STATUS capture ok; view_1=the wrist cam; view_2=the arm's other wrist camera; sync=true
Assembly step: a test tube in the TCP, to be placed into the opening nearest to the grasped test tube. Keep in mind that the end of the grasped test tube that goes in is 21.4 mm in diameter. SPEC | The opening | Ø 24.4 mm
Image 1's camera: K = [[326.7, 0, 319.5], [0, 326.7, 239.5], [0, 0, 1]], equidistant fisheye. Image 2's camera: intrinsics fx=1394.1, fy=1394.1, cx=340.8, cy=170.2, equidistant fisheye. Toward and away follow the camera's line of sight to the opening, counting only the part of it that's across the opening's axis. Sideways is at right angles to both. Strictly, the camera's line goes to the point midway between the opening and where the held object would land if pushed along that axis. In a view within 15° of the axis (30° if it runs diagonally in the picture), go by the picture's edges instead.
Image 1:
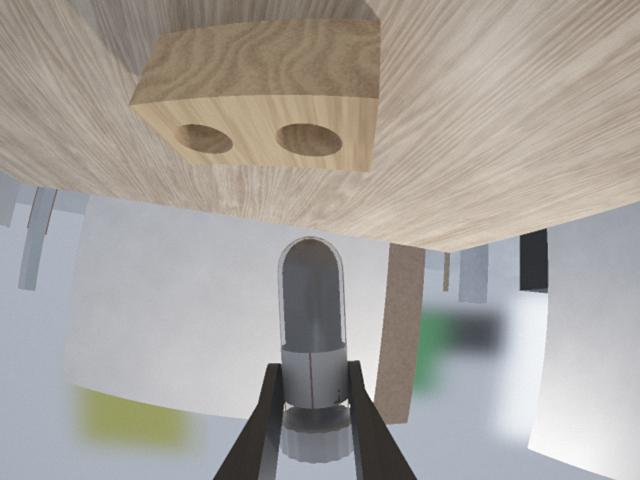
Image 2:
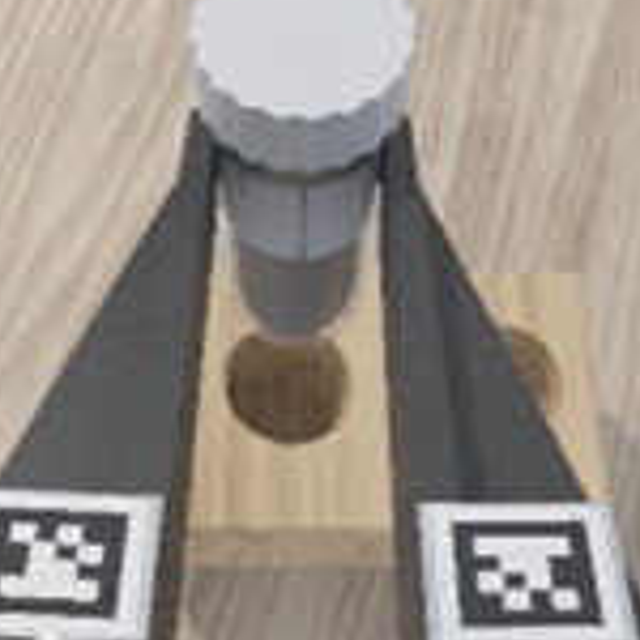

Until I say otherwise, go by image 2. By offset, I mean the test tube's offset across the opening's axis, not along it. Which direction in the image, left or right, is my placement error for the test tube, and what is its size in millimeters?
Left, 4.2 mm
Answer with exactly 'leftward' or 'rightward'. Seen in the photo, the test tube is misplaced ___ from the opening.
leftward
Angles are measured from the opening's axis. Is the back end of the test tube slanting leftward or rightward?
It slants leftward.
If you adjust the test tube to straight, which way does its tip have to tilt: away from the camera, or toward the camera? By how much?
Away from the camera, 1.6 degrees
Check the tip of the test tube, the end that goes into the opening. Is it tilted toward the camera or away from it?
Toward the camera
